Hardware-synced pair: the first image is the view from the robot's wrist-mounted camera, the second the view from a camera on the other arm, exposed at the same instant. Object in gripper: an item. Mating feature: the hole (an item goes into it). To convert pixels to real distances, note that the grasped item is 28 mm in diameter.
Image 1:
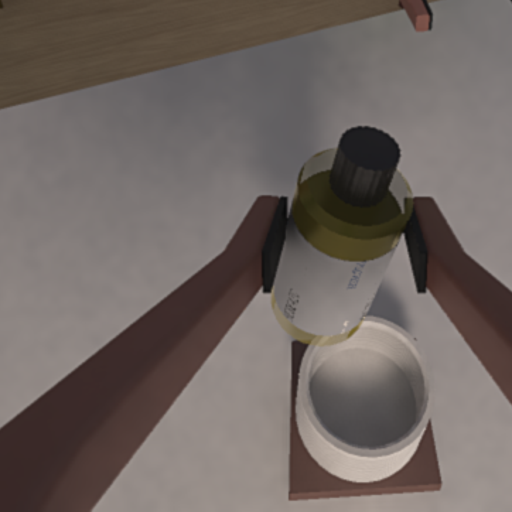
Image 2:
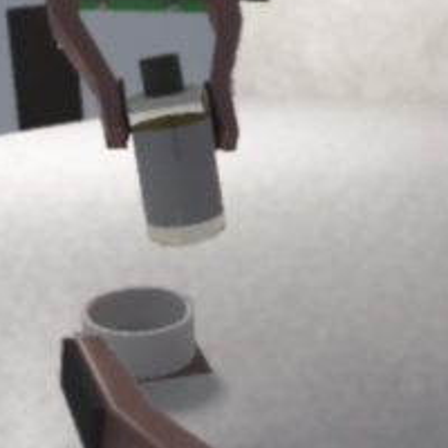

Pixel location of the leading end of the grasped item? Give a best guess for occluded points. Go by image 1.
(318, 301)
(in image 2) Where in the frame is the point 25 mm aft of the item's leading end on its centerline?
(177, 166)
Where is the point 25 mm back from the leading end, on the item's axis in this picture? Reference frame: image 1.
(335, 250)
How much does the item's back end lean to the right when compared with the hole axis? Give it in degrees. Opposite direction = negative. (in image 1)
6
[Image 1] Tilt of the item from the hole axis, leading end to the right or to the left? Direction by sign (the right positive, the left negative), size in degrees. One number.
-6
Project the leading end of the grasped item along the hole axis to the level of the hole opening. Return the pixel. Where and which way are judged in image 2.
(188, 311)
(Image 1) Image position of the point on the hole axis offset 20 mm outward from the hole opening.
(376, 345)
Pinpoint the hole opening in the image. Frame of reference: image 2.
(137, 308)
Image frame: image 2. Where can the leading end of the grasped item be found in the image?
(187, 234)
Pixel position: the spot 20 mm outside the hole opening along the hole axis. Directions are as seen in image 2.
(135, 258)
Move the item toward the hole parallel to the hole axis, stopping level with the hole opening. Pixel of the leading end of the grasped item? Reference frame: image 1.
(311, 355)
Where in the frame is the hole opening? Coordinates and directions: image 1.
(367, 379)
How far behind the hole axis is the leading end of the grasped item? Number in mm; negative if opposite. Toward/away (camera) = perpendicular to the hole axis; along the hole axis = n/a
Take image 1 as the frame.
3.4
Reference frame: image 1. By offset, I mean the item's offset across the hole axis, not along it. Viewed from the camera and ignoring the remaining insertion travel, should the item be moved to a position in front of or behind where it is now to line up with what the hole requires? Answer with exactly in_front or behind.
in_front
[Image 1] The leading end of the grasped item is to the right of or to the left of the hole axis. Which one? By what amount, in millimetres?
19.1 mm left
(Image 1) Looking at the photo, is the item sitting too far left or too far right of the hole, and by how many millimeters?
Too far left, 19.1 mm
